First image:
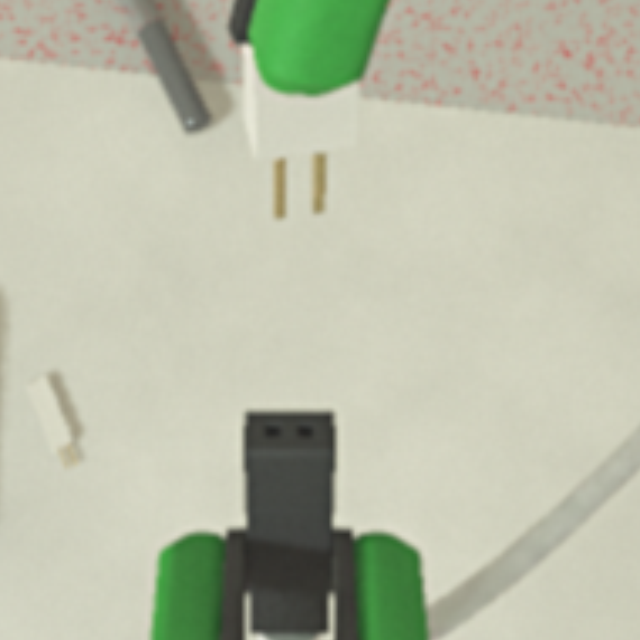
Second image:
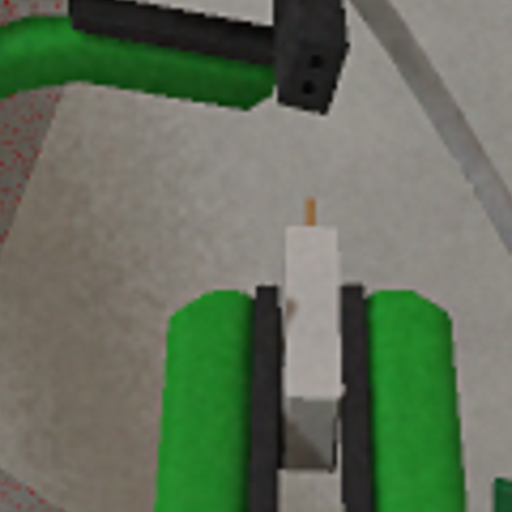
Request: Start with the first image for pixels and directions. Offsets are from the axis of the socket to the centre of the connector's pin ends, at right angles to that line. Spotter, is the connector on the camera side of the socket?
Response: Yes

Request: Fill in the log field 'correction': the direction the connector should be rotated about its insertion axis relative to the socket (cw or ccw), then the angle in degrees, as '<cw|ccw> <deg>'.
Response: cw 12.0

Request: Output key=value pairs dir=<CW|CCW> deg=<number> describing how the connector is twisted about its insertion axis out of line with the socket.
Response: dir=CCW deg=12.0
